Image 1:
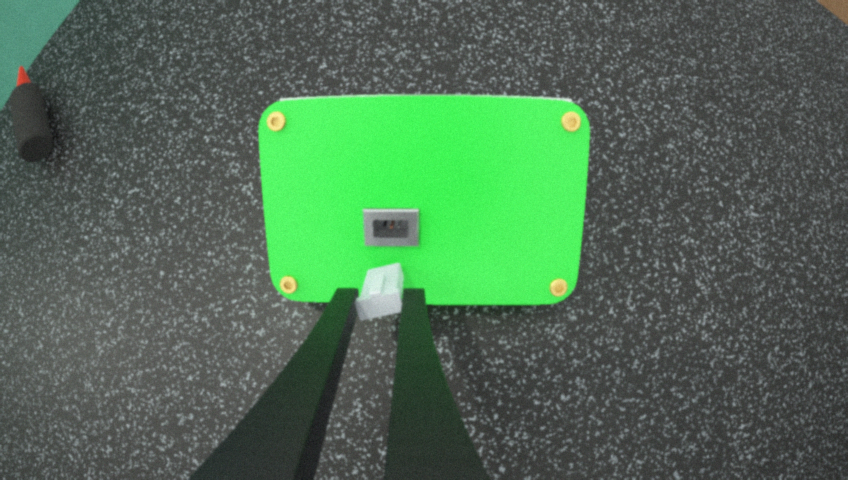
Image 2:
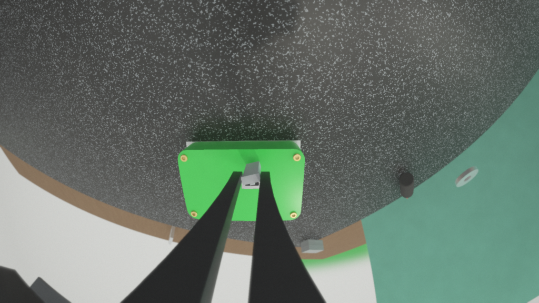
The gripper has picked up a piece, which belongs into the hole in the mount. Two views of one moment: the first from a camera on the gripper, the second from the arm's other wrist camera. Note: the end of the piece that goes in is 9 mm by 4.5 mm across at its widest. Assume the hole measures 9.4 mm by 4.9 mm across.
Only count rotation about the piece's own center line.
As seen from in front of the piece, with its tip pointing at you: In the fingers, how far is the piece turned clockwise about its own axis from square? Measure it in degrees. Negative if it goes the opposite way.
14
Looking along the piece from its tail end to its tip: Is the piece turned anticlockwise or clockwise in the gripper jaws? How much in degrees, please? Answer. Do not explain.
14 degrees anticlockwise
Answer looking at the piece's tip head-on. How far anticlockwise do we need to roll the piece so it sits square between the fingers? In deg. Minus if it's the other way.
14
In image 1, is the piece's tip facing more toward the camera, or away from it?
Away
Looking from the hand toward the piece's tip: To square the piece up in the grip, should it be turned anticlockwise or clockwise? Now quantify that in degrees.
14 degrees clockwise
